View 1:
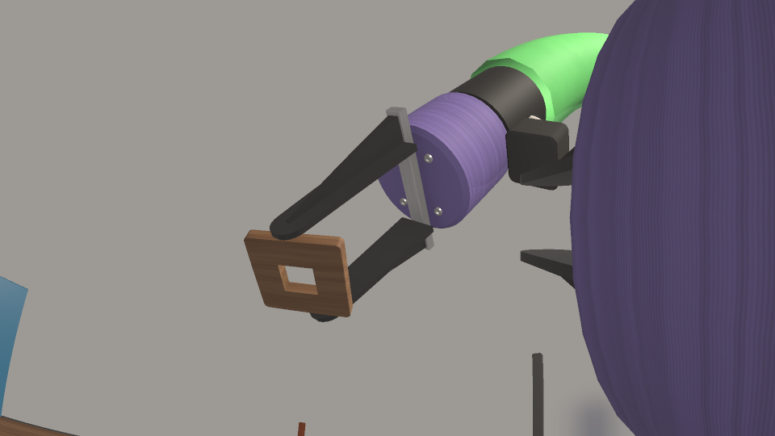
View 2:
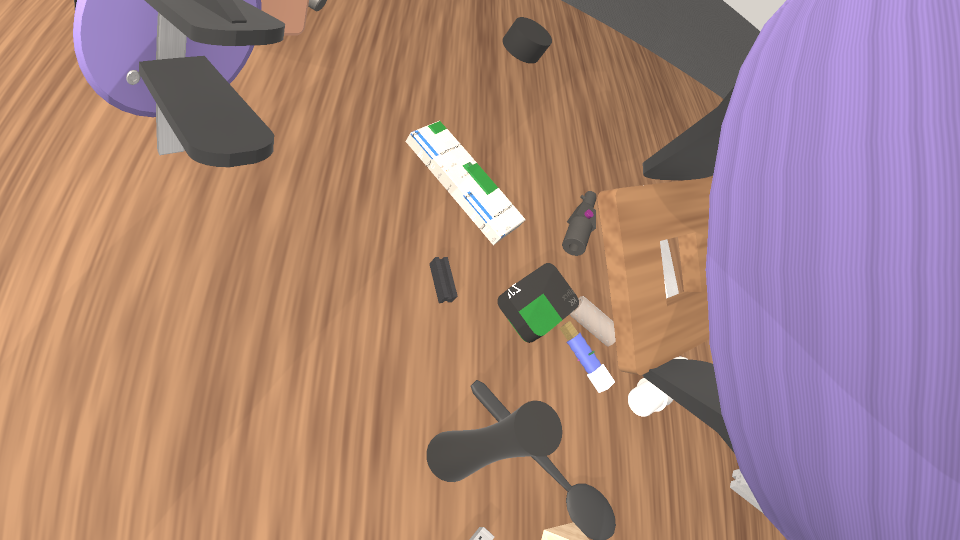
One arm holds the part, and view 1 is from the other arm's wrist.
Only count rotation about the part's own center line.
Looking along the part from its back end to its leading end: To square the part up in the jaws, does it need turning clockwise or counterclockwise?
clockwise
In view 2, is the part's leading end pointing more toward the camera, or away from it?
away
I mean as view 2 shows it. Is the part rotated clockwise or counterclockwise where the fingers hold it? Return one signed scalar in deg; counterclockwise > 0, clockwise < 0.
10.7
